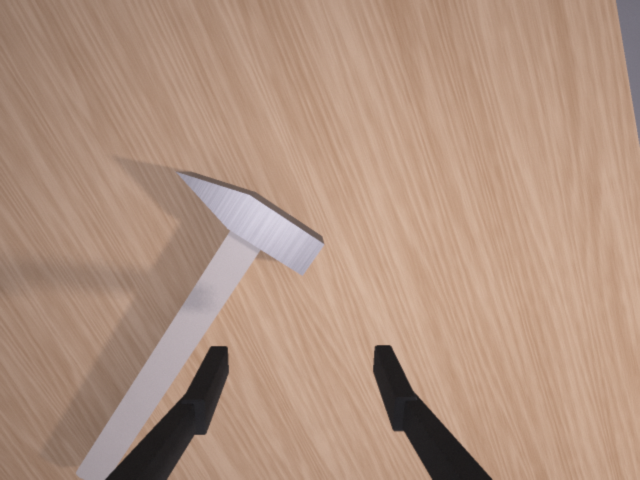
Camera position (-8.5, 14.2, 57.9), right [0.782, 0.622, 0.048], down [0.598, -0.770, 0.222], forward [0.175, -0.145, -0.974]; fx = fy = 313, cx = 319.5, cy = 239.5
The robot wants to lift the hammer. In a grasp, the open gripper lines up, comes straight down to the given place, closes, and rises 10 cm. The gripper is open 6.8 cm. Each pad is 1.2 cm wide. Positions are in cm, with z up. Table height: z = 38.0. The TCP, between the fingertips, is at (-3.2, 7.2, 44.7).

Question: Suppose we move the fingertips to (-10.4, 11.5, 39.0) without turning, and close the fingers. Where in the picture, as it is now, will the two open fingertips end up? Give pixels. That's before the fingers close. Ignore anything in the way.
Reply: (192, 183) and (309, 186)

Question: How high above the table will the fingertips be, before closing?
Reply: 1.0 cm

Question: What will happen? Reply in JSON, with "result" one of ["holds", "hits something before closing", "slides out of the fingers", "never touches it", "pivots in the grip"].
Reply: {"result": "hits something before closing"}

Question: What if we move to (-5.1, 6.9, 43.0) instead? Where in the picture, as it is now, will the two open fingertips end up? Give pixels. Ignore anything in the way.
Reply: (202, 324) and (335, 324)

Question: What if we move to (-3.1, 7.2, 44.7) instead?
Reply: (231, 361) and (375, 360)

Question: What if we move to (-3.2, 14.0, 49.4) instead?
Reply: (328, 290) and (553, 291)

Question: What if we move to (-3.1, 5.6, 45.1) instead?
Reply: (209, 391) and (355, 389)

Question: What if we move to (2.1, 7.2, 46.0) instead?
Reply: (318, 438) and (463, 435)
